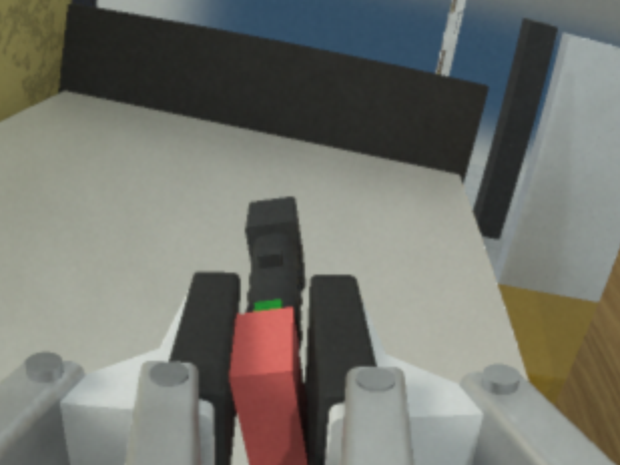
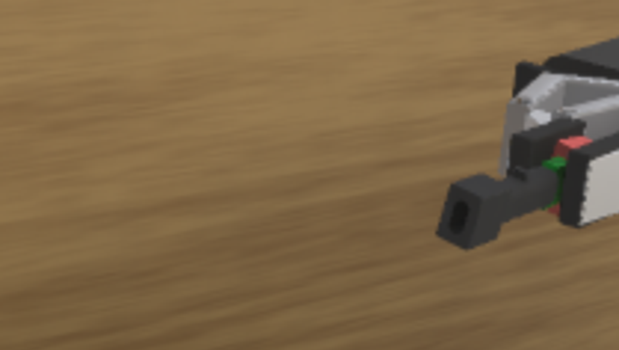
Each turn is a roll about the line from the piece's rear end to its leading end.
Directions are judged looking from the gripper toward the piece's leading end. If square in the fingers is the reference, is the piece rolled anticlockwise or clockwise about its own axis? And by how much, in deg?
anticlockwise, 10°

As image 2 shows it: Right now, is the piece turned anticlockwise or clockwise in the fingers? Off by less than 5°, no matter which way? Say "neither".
clockwise
